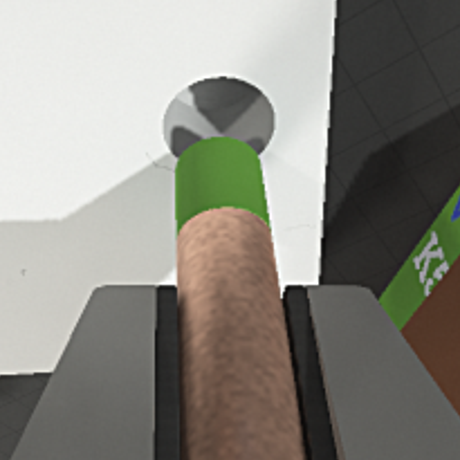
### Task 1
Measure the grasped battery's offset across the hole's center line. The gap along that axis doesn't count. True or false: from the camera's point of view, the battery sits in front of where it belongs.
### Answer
False
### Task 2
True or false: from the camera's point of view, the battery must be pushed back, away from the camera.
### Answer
False
